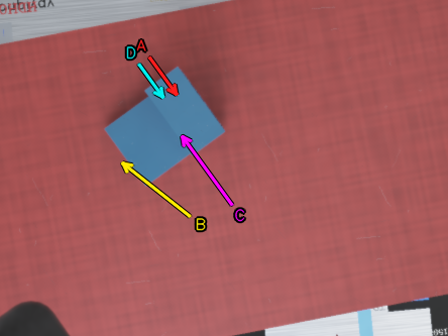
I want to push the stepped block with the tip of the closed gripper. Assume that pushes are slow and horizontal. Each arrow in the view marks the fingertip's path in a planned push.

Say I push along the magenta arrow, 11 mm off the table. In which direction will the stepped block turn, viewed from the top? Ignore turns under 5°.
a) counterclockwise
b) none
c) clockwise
c
